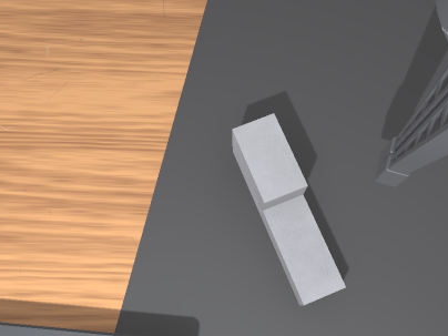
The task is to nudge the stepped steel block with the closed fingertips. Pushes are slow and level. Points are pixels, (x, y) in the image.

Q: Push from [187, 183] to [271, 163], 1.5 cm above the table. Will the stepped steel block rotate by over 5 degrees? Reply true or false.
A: true
